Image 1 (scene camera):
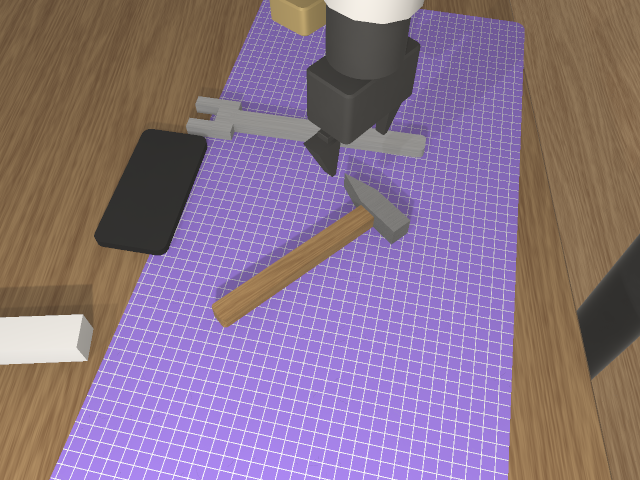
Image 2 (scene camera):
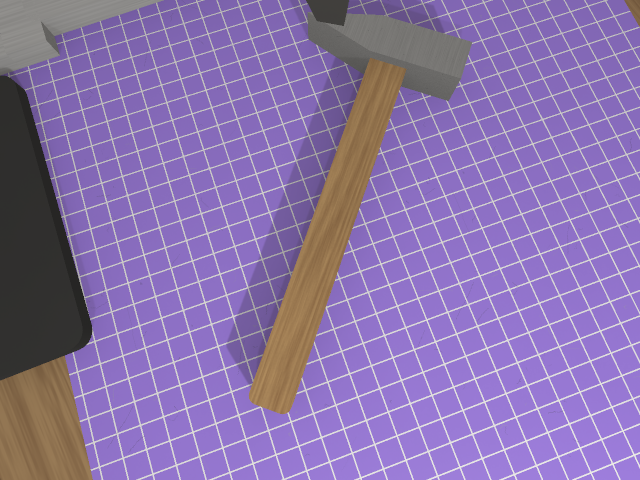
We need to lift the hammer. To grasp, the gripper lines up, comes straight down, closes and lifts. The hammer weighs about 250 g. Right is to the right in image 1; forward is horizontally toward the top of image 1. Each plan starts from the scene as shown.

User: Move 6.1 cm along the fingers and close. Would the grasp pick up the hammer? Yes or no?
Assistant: Yes

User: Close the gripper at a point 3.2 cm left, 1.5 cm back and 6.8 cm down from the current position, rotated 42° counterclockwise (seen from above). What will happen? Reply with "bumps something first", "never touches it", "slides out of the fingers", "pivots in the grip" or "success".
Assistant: bumps something first

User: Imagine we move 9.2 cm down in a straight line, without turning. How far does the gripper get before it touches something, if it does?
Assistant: About 7.6 cm

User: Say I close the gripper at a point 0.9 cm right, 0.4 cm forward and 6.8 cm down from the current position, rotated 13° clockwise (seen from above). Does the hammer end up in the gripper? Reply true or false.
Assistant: true

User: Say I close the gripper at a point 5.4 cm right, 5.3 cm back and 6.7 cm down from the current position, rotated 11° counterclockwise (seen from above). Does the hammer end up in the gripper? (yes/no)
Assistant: no

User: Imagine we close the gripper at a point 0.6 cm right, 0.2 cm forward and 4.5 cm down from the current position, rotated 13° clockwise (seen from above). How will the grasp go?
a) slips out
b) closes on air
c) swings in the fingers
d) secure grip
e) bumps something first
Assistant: b
